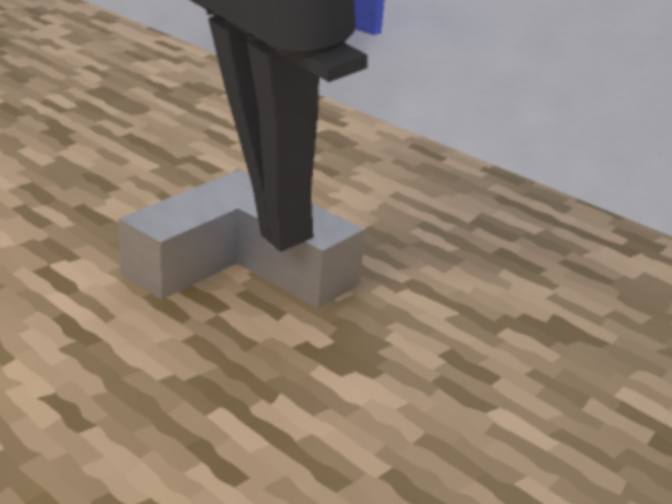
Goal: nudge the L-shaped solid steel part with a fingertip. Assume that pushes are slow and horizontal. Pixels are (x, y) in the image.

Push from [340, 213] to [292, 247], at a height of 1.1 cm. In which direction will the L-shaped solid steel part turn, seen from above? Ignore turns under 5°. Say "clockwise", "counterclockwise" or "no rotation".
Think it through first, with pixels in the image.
In the image, it goes mostly left.
The center of mass is at [241, 237]. Projected to the push's height, it's at [241, 244].
The push's line passes below the center of mass.
Pushing left, below the center of mass, turns it clockwise.
Answer: clockwise
